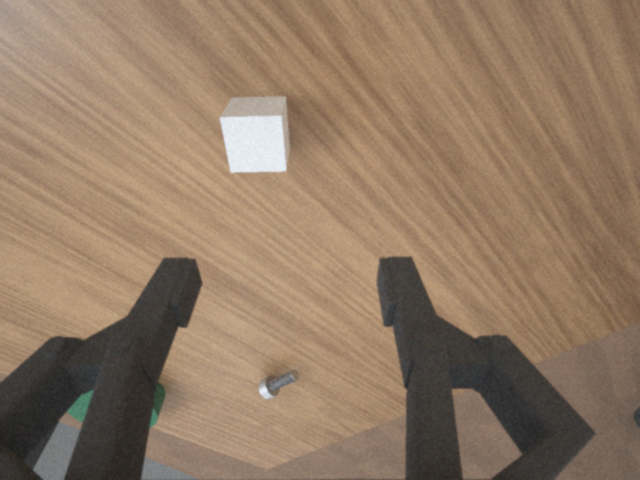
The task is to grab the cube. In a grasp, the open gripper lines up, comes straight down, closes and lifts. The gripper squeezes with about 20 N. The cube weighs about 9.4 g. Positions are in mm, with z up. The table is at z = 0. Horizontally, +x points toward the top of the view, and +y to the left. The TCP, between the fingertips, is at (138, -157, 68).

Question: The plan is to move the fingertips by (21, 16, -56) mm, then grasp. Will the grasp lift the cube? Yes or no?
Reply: Yes

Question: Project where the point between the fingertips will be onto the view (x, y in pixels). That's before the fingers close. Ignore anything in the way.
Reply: (254, 133)

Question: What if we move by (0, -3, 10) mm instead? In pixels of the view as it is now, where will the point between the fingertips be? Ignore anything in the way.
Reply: (297, 293)

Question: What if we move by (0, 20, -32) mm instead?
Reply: (241, 211)

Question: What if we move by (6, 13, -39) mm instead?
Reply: (260, 188)
